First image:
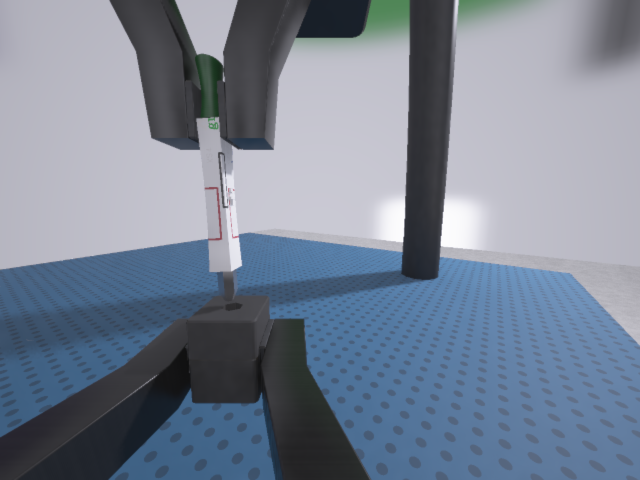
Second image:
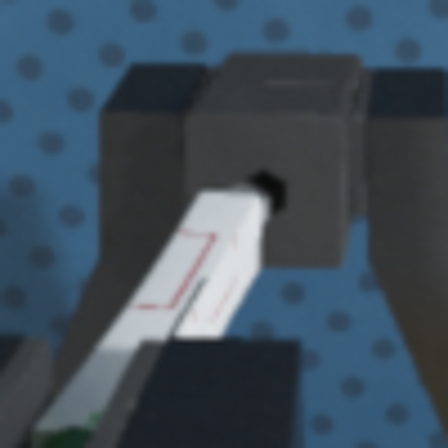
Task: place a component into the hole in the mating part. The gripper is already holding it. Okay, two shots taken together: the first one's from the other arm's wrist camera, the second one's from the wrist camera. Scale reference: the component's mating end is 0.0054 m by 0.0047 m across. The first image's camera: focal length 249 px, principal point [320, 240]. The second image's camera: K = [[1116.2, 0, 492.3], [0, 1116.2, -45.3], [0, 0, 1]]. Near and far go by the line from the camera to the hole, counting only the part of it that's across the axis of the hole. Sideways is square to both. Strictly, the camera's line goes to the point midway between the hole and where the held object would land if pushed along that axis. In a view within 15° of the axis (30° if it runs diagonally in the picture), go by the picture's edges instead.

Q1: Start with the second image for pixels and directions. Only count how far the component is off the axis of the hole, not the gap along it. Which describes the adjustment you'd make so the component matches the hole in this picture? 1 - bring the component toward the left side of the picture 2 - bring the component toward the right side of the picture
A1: 2

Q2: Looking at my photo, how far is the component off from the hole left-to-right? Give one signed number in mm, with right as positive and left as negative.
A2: -1.3 mm

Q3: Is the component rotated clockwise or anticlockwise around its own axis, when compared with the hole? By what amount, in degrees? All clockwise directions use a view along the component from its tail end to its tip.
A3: 2° clockwise

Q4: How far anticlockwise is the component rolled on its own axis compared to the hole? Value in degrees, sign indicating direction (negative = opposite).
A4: -2

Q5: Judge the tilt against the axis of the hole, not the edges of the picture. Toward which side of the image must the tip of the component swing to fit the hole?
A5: Left

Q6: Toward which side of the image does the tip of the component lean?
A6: Right

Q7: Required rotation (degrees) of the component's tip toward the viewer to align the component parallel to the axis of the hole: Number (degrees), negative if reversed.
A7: 1

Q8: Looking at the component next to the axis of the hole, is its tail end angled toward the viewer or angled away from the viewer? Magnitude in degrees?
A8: 1° toward

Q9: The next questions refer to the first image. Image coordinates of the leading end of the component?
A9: [229, 300]

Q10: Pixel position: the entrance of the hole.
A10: [232, 306]

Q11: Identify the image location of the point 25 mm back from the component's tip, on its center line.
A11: [222, 216]

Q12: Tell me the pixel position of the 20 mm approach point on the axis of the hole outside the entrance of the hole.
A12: [229, 240]

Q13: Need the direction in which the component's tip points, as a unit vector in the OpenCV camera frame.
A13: [0.04, 0.99, 0.10]

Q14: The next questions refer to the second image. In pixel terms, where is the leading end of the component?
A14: [251, 195]

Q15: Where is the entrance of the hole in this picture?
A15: [263, 194]

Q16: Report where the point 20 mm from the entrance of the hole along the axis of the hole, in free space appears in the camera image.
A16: [227, 281]

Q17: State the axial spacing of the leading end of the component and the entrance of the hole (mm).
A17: 1.8

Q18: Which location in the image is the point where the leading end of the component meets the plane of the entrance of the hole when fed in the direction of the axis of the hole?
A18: [254, 188]

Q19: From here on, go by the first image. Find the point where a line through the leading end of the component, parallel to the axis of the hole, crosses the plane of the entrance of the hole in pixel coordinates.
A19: [229, 305]

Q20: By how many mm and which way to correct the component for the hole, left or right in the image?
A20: 0.8 mm right
